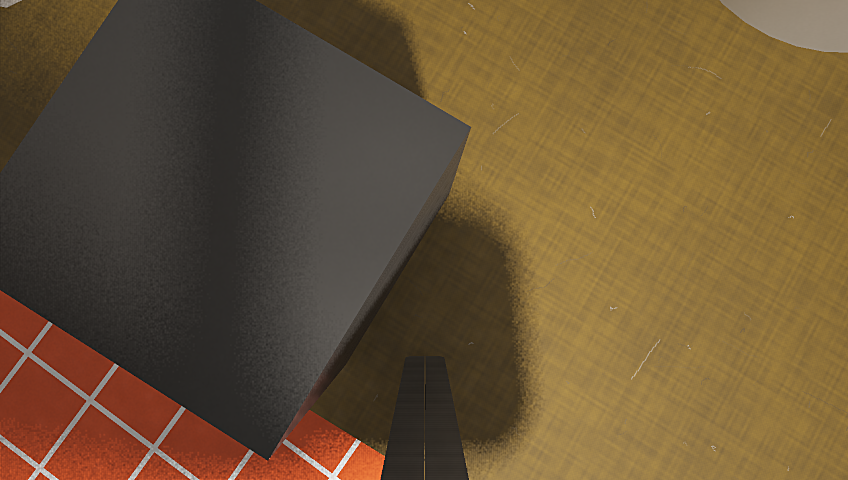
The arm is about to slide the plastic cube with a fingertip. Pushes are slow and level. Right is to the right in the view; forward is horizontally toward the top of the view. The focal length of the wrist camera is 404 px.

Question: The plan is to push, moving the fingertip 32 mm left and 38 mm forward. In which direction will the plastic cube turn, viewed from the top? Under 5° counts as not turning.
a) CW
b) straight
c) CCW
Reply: b
